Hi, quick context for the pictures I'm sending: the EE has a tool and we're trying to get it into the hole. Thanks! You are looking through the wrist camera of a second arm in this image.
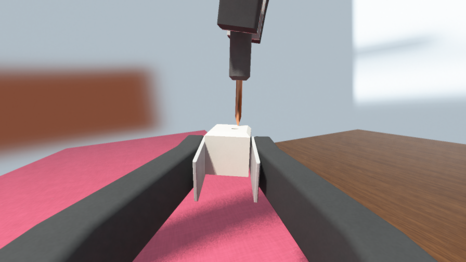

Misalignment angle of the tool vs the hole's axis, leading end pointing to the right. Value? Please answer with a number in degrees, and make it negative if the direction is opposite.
0
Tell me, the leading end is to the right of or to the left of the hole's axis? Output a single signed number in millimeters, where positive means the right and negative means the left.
+1.6
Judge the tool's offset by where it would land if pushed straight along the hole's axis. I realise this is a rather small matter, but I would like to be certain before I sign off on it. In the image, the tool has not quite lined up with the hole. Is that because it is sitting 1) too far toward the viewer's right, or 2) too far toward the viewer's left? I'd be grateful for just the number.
1
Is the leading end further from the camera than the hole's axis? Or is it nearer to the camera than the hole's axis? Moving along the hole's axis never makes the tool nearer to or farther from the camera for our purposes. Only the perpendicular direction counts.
further
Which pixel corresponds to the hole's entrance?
(235, 128)
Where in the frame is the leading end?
(237, 125)
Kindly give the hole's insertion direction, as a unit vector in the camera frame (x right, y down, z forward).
[-0.03, 0.98, 0.20]
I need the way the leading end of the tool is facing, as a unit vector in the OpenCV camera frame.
[-0.03, 0.98, 0.20]
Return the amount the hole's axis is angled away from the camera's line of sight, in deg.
80 degrees
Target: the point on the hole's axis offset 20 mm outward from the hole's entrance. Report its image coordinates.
(236, 92)
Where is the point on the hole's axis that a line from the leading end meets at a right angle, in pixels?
(235, 128)
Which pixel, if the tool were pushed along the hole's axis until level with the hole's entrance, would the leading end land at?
(237, 125)
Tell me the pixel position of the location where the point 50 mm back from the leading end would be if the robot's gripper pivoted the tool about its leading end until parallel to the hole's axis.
(240, 37)
